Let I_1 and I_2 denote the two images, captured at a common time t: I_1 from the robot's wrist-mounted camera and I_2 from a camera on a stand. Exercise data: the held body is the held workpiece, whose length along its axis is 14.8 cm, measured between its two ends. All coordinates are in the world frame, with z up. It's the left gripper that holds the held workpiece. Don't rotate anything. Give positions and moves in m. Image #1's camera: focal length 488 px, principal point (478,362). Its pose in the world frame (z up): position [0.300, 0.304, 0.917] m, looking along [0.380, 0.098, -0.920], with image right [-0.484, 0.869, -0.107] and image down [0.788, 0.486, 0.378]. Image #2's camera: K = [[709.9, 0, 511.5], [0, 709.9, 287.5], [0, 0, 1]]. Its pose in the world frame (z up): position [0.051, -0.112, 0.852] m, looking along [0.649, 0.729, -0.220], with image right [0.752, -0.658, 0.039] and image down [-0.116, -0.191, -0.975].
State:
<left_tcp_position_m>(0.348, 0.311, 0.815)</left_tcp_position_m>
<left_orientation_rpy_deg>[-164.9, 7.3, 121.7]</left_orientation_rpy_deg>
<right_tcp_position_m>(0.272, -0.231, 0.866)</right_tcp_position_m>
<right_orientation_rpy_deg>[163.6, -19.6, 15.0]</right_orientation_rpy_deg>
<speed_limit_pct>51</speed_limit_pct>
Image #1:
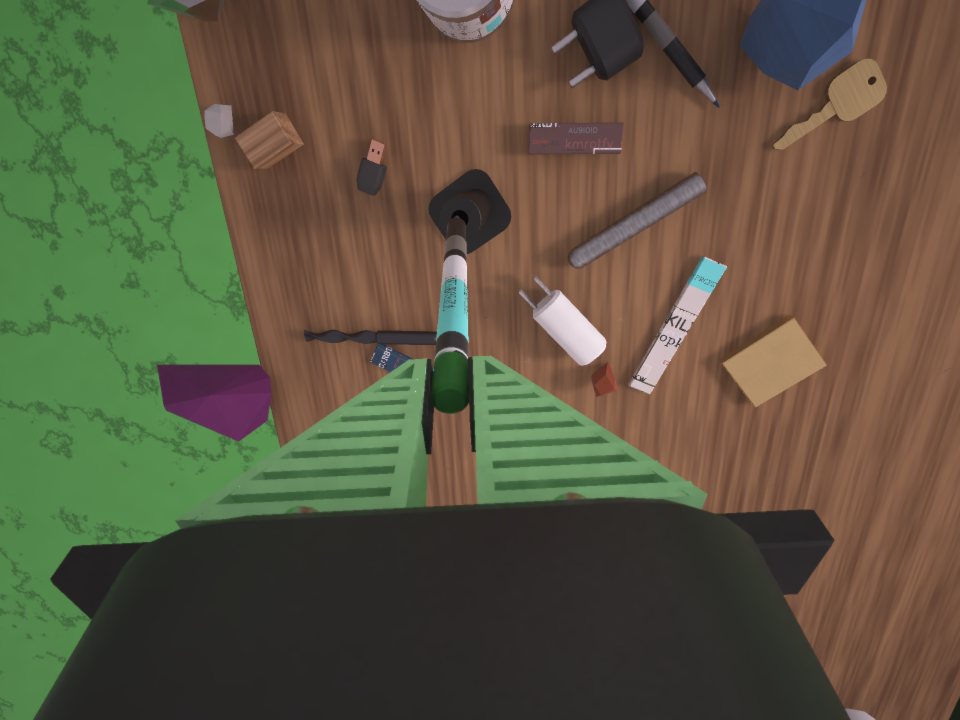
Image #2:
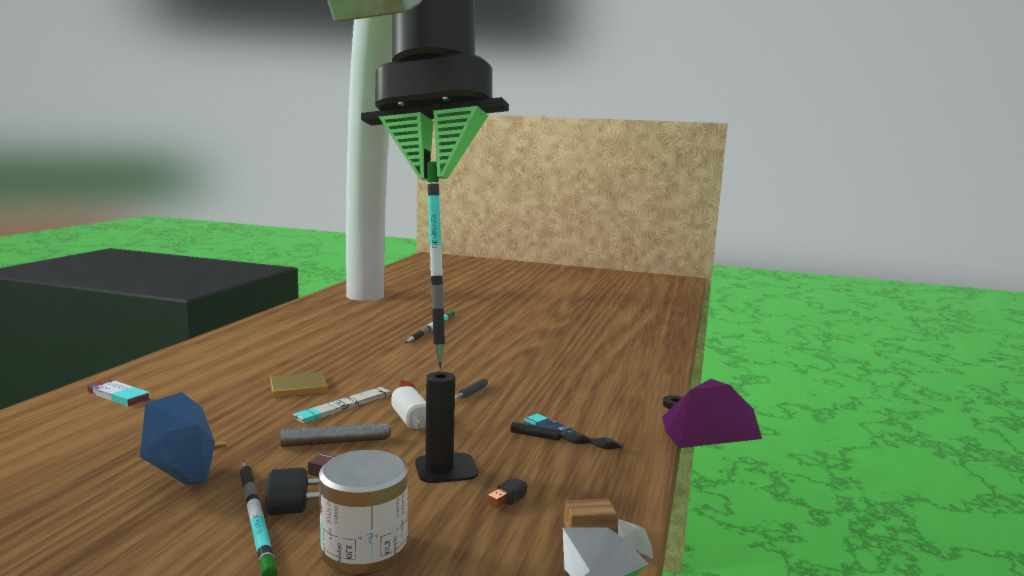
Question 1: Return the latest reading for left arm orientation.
[-164.9, 7.3, 121.7]
